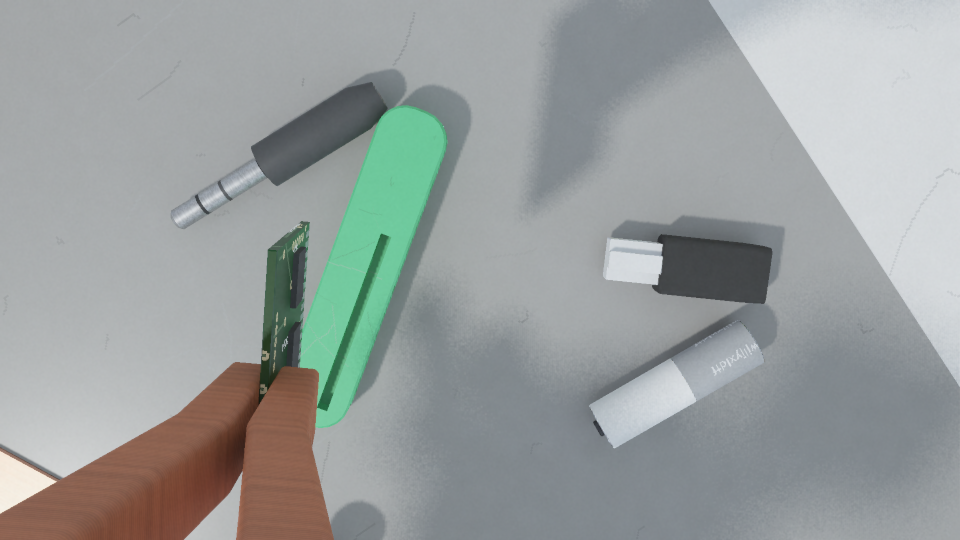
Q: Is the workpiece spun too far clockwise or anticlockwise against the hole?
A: anticlockwise
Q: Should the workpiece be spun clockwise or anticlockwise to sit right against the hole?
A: clockwise
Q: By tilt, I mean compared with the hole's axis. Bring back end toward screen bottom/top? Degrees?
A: Toward screen top, 4.3°
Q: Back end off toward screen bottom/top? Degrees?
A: Toward screen bottom, 4.3°
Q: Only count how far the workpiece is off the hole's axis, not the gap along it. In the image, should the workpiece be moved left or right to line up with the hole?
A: Right
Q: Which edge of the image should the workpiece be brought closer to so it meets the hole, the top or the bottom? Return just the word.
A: bottom
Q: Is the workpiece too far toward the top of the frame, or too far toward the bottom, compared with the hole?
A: Too far toward the top
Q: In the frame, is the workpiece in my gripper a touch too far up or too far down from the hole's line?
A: up
